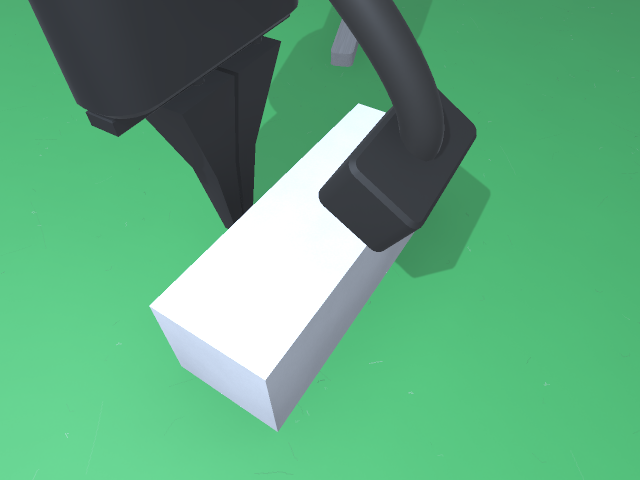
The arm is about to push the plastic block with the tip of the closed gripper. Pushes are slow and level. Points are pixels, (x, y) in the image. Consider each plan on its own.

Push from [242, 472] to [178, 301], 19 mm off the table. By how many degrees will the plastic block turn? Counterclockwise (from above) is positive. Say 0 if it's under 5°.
-23

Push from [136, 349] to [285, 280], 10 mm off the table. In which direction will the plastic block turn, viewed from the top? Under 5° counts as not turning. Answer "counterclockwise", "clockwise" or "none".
counterclockwise

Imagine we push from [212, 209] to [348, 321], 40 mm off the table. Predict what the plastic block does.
It slides, and turns counterclockwise by about 40° (seen from above).

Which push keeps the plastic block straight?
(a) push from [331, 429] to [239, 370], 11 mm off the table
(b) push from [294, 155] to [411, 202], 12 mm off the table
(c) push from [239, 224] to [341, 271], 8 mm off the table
(c)

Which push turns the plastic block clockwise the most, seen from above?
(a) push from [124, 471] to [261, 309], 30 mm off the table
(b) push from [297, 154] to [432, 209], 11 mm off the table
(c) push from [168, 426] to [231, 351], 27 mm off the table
(b)

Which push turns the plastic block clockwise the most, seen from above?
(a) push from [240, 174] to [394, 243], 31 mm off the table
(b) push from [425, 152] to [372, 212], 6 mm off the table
(a)
